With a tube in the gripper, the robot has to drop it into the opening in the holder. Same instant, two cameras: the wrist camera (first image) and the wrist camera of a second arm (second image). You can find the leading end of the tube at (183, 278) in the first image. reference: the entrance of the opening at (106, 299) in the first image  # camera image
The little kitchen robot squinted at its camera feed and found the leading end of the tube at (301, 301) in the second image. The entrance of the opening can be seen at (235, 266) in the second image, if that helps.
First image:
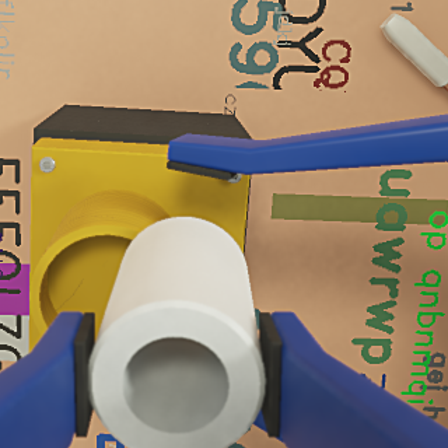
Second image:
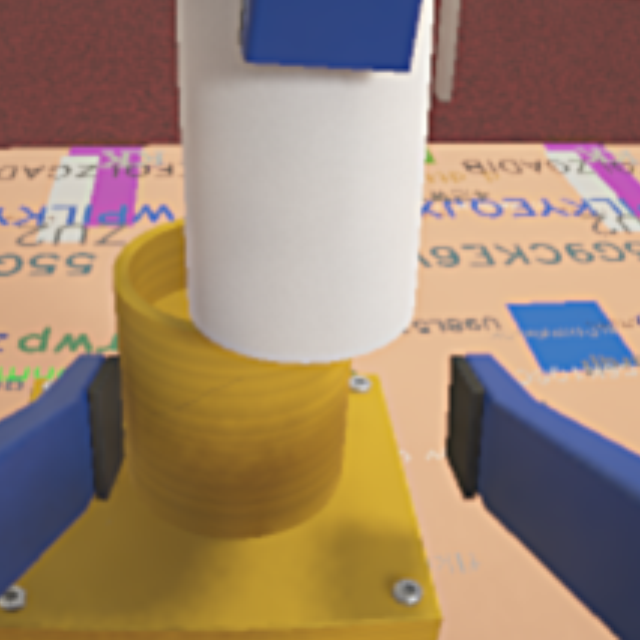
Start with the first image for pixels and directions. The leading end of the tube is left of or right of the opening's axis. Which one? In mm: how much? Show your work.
Tip at (183, 278), opening at (106, 299)
Gap along the axis ≈ 5.5 mm
Pushed straight in, it lands at (183, 271)
Its miss has a component of 73.8 px right
Scale that way ≈ 3.61 px/mm
Offset = 73.8 / 3.61 = 20.4 mm
Answer: 20.4 mm right

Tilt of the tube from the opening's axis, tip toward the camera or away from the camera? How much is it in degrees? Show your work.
If it were straight, the tube would be seen about 19° from end-on
It's seen about 20° from end-on
Its rear end leans 20 - 19 = 1° away from the camera, so its tip points toward the camera
Answer: 1° toward

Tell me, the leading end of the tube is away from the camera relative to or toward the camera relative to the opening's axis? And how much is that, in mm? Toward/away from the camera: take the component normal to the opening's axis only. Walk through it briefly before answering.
The first image: tip at (183, 278), opening at (106, 299)
The second image: tip at (301, 301), opening at (235, 266)
Let g be the gap along the axis, d the offset away from the first image's camera, and s the offset to the right in the first image
s ≈ 20.4 mm
In the first image it looks -9.8 mm out along the axis: 0.36 g + 0.92 d - 0.13 s = -9.8
In the second image it looks -5.3 mm out along the axis: 0.87 g - 0.49 s = -5.3
Solving: g = 5.4 mm, d = -9.9 mm
Answer: 9.9 mm toward

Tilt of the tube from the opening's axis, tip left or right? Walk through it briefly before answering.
Tip at (183, 278)
50 mm back along its center line: (177, 364)
If it were straight, that would be at (188, 359)
The difference has a component of 11.2 px left
At about 4.92 px/mm, that's 11.2 / 4.92 = 2.3 mm
Its rear end leans asin(2.3 / 50) = 3° that way, so its tip points right
Answer: right
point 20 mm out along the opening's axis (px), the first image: (100, 328)
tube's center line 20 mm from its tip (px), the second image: (302, 179)
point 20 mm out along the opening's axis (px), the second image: (236, 160)
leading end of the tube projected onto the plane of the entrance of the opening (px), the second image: (299, 331)

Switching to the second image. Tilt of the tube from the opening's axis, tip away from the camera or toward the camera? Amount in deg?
3° toward

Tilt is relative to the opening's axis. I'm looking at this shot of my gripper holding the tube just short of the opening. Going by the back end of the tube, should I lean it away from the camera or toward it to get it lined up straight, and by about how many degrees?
Toward the camera, 3°
